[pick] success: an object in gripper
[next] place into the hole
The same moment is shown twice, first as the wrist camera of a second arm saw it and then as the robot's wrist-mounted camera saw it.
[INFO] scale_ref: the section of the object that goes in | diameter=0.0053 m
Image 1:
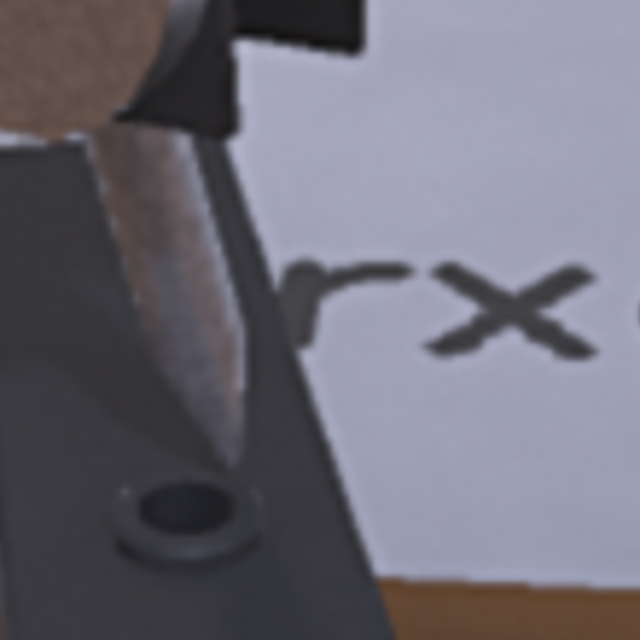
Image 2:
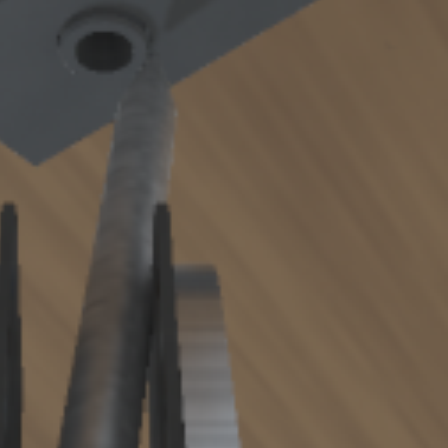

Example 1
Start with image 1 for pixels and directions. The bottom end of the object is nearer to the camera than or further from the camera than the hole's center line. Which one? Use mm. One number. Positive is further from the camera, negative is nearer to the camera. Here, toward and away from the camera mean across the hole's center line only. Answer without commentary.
3.9
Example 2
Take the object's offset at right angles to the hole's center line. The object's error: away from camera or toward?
Away from the camera.
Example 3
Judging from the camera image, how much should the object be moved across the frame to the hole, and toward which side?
2.7 mm toward the left
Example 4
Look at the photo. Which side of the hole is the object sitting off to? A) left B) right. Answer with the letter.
B
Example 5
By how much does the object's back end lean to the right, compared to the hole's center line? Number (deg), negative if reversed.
-13
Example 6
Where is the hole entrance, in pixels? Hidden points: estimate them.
(186, 508)
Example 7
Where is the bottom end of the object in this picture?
(233, 463)
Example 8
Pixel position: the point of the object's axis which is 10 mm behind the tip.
(189, 316)
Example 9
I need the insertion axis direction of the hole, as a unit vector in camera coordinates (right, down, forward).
[0.07, 0.82, 0.57]
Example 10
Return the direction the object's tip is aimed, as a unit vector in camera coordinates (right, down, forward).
[0.29, 0.78, 0.55]
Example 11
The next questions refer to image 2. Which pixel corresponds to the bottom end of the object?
(155, 55)
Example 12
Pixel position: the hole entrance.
(104, 51)
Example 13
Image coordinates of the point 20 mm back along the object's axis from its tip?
(132, 212)
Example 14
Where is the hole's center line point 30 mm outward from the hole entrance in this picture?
(108, 359)
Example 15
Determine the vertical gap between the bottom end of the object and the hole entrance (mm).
0.4
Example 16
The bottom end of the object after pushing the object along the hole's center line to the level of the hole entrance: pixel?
(155, 51)
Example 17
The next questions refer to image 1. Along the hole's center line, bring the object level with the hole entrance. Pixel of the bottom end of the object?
(233, 469)
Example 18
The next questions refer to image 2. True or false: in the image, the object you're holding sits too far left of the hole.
False
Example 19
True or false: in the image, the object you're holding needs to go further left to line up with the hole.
True
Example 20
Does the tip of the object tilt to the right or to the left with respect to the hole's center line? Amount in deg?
7° right
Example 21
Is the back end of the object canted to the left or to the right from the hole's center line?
left
